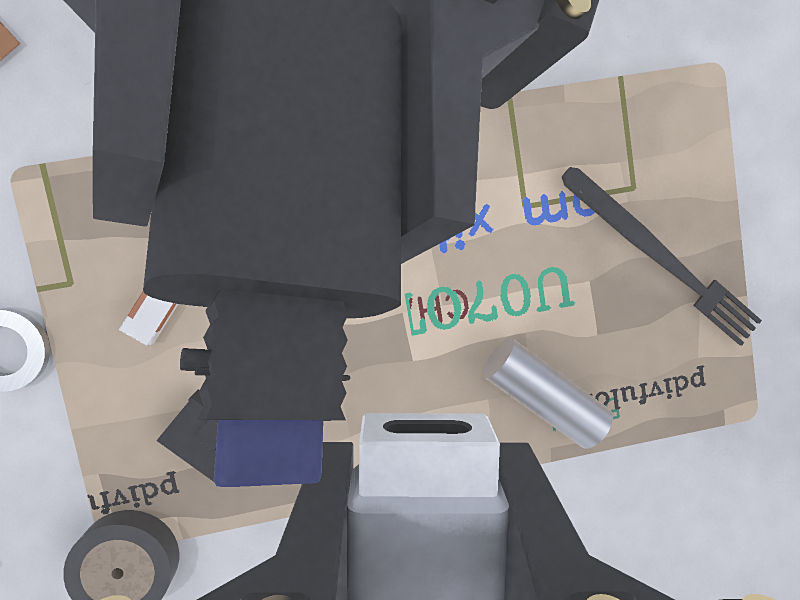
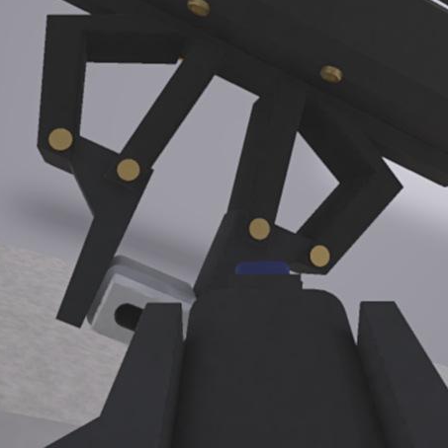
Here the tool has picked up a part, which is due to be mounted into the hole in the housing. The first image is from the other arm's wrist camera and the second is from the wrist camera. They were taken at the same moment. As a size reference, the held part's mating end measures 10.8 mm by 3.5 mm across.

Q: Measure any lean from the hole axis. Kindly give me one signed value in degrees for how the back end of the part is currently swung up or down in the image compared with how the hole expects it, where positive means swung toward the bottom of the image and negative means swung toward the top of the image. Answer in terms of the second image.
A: +20°
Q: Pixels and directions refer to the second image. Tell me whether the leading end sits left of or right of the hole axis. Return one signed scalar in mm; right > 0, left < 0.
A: +23
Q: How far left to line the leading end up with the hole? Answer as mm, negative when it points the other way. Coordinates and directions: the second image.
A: +23
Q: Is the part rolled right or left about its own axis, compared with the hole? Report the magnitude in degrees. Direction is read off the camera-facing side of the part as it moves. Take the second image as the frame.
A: 27° left
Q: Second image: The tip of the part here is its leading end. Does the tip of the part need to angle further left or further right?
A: Further left
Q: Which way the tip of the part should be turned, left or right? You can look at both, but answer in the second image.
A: It should be turned to the left.
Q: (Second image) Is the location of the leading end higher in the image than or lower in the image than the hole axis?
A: Higher
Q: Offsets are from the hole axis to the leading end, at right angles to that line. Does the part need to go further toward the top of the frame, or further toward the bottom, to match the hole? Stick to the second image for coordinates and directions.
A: Further toward the bottom
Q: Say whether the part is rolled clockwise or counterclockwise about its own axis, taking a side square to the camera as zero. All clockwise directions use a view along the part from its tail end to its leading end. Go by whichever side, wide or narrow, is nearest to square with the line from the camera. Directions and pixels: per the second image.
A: Clockwise
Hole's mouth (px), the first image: (427, 426)
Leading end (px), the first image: (269, 483)
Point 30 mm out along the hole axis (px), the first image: (432, 199)
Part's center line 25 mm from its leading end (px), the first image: (281, 245)
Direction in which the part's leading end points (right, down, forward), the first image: [0.00, 0.97, -0.23]
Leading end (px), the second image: (262, 269)
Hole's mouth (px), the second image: (143, 322)
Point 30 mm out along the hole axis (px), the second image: (144, 379)
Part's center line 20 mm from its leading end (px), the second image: (267, 331)
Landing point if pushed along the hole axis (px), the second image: (260, 267)
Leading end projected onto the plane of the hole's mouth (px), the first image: (269, 498)
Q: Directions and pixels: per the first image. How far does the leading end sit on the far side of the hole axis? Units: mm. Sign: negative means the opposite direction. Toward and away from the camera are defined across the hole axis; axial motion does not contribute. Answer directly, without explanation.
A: -18
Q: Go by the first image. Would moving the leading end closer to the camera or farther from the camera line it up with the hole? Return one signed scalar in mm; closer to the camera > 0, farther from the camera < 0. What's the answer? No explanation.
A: -18
